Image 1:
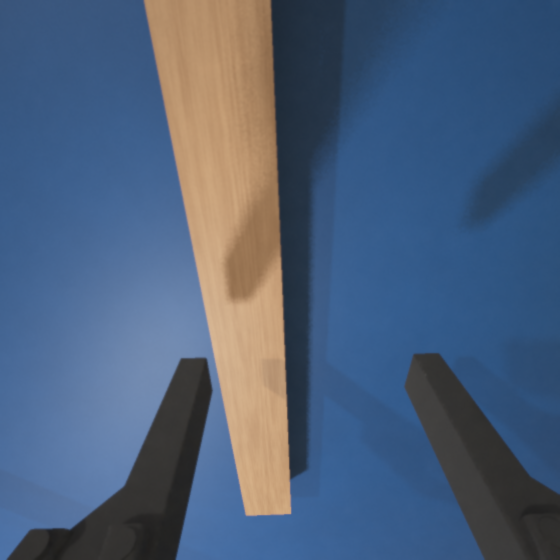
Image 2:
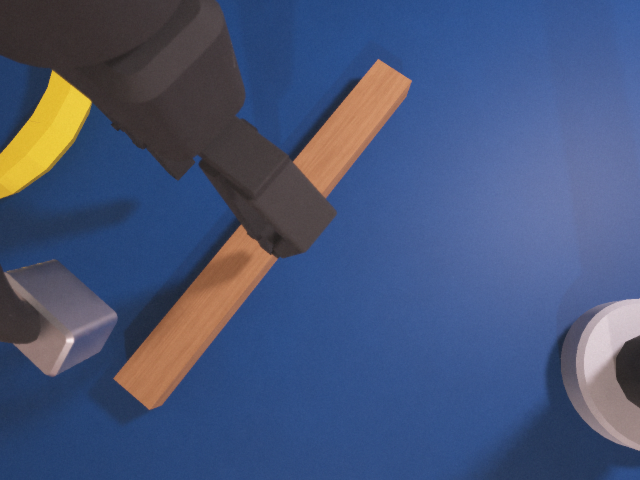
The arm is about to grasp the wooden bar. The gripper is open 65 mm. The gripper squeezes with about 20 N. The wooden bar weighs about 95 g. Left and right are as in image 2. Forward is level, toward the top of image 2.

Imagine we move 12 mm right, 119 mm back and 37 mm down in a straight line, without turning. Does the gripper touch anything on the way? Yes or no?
Yes
